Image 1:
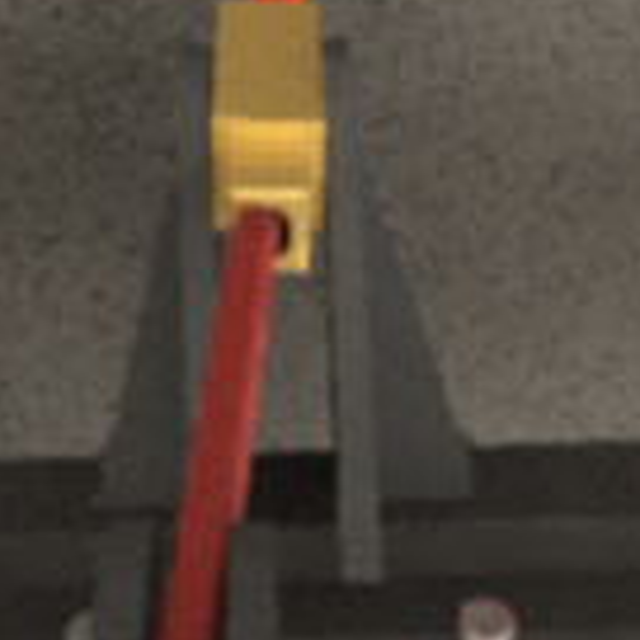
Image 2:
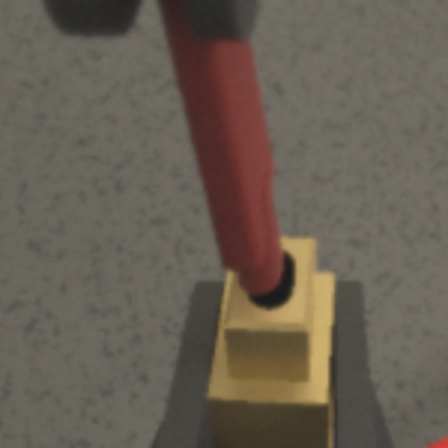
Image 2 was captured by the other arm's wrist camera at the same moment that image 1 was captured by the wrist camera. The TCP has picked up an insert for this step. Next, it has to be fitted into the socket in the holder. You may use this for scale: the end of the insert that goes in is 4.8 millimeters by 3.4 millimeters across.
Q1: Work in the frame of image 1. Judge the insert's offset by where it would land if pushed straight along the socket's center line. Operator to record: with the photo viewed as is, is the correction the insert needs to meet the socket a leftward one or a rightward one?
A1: Rightward
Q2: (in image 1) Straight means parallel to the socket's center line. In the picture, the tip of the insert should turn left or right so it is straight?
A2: left
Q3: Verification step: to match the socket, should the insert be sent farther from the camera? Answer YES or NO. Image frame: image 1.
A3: YES
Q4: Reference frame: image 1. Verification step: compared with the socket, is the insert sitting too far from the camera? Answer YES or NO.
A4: NO
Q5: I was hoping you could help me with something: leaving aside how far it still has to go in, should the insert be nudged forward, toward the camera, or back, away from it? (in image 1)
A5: back
